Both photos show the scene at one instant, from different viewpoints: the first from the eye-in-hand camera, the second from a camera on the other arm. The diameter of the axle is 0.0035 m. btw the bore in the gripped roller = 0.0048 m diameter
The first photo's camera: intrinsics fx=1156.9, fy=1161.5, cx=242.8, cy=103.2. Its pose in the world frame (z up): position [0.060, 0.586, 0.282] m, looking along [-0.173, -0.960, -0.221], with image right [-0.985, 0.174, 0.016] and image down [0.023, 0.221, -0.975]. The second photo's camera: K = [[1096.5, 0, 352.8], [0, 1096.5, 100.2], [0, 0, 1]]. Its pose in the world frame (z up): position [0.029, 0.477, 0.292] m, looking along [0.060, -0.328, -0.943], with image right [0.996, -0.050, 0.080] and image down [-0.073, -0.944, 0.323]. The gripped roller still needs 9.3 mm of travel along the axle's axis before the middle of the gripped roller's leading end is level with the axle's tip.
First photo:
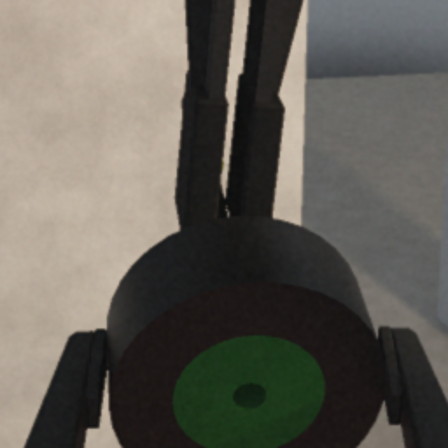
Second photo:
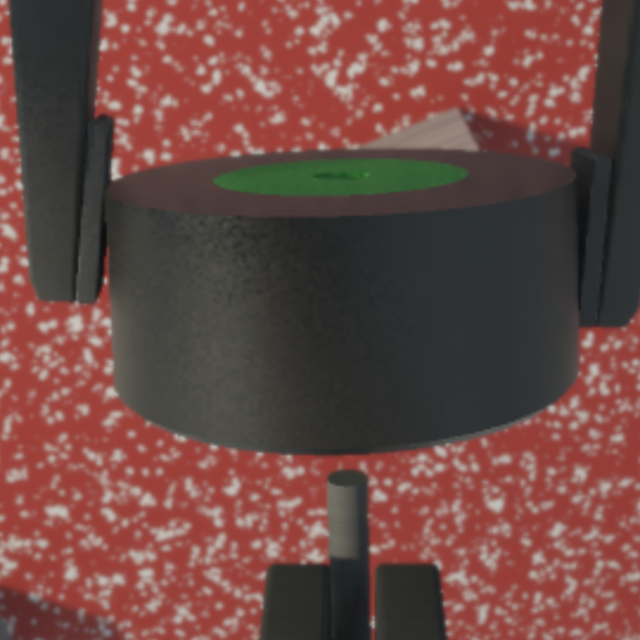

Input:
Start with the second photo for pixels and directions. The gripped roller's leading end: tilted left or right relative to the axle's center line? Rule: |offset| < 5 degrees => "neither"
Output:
neither
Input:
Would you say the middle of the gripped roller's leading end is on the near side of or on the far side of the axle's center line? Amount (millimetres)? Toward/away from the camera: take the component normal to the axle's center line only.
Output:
0.5 mm to the far side
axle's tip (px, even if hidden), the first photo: (229,281)
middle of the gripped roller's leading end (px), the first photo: (235,321)
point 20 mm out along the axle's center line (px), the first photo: (245,365)
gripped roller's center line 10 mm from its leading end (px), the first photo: (243,365)
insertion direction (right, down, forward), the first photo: [-0.12, -0.45, 0.88]
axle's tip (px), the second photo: (347,477)
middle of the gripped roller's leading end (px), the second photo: (346,369)
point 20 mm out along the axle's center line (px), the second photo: (341,245)
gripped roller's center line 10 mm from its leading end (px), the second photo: (343,252)
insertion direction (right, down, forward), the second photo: [0.02, 1.00, 0.08]
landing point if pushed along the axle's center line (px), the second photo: (349,474)
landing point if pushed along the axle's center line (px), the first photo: (228,284)
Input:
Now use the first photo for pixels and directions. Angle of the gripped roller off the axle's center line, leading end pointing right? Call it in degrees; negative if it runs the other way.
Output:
0
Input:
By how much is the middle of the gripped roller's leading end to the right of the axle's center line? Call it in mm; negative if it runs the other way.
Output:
-0.3
